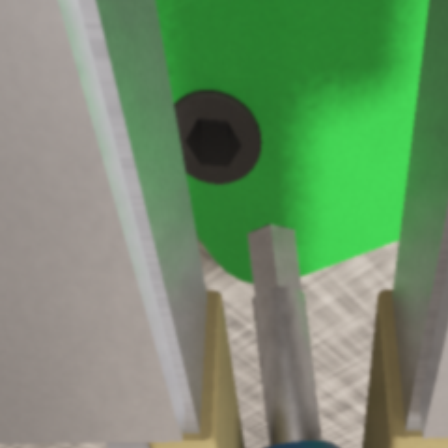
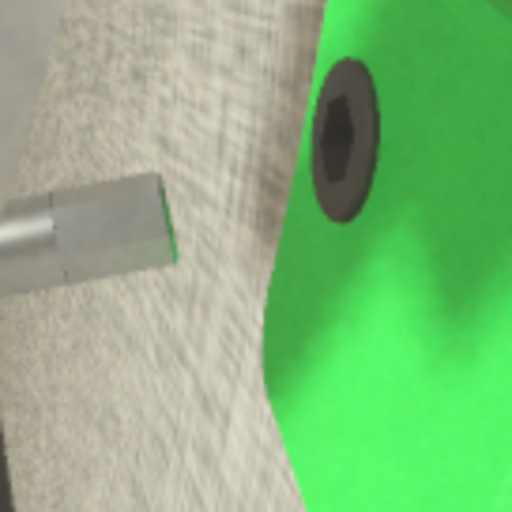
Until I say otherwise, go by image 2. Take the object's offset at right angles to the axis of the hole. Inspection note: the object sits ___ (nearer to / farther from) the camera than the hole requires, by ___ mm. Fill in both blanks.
Nearer to, 3.5 mm
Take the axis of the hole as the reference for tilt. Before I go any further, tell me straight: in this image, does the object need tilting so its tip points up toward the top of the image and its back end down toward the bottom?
No
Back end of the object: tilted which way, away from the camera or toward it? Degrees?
Away from the camera, 12°
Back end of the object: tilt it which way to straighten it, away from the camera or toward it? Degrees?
Toward the camera, 12°
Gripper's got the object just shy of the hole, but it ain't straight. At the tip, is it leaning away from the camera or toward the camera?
Toward
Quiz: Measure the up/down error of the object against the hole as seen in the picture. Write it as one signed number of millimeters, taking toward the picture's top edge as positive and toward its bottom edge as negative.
-8.5 mm
